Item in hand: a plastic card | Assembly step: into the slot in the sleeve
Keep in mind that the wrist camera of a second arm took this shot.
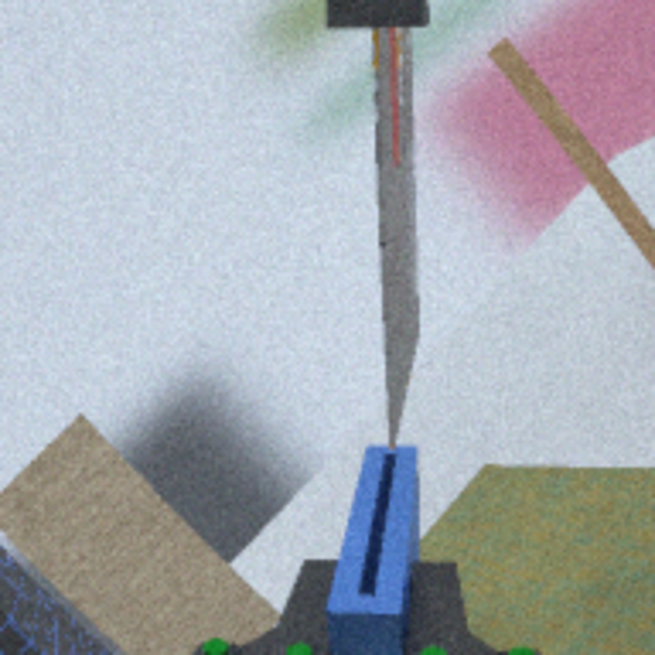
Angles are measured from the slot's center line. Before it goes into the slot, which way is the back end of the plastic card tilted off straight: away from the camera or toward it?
The back end is tilted 2.6° toward the camera.
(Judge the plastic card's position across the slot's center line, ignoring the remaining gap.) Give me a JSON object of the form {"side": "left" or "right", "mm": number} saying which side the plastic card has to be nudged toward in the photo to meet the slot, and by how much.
{"side": "left", "mm": 6.1}
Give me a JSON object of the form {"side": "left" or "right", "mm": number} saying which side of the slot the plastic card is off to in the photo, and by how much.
{"side": "right", "mm": 6.1}
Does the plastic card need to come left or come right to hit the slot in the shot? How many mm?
Left, 6.1 mm
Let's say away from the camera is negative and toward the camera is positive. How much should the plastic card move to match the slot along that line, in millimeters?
+3.5 mm
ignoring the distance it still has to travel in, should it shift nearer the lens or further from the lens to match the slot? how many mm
nearer the lens, 3.5 mm
